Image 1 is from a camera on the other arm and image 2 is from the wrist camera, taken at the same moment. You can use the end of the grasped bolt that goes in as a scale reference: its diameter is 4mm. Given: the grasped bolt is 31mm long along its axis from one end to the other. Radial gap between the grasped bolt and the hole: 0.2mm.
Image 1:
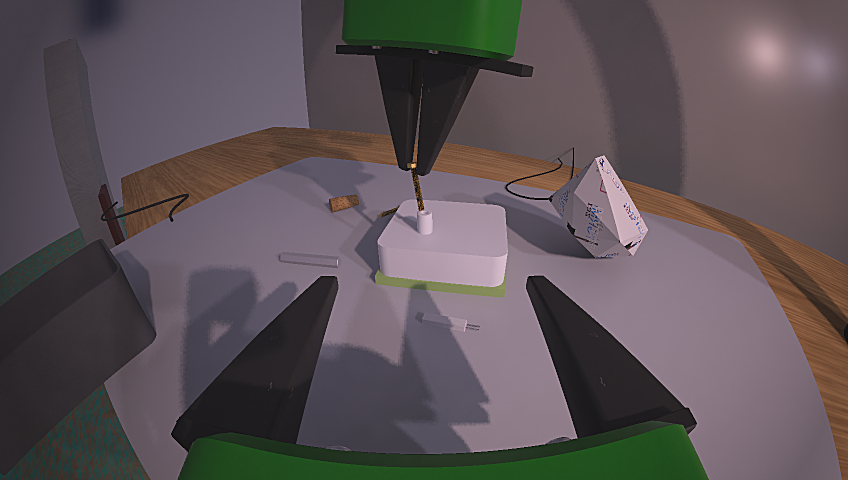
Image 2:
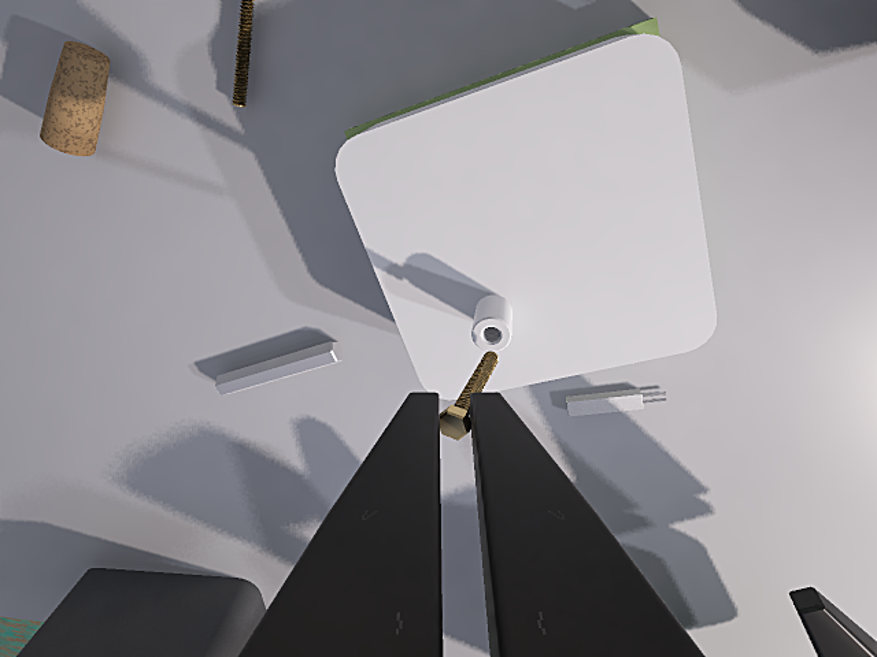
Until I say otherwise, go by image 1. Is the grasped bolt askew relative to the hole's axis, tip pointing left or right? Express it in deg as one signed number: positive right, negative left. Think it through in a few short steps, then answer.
Tip at [421, 210]
30 mm back along its center line: [412, 164]
If it were straight, that would be at [420, 164]
The difference has a component of 8.1 px left
At about 1.65 px/mm, that's 8.1 / 1.65 = 4.9 mm
Its rear end leans asin(4.9 / 30) = 9° that way, so its tip points right
So: 9
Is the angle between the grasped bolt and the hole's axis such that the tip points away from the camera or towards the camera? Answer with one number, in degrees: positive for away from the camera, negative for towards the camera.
-8
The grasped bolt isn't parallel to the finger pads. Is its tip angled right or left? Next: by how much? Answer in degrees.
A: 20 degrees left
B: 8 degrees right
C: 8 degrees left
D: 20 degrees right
D
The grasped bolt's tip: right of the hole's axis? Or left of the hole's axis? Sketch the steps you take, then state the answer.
Tip at [421, 210], hole at [424, 212]
Gap along the axis ≈ 3.6 mm
Pushed straight in, it lands at [421, 215]
Its miss has a component of 2.8 px left
Scale that way ≈ 1.54 px/mm
Offset = 2.8 / 1.54 = 1.8 mm
So: left
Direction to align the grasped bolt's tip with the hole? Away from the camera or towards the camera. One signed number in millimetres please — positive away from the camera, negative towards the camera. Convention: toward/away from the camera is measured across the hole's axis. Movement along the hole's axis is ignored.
4.0
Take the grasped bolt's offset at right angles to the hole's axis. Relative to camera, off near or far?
Near
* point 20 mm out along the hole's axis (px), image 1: [424, 183]
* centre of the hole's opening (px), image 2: [491, 335]
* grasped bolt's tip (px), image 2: [491, 357]
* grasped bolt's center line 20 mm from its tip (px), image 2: [467, 399]
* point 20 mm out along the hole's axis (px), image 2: [486, 378]
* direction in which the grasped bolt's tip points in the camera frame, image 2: [0.34, -0.41, 0.85]
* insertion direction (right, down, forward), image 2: [0.14, -0.46, 0.88]
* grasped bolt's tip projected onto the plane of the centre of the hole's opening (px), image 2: [492, 350]
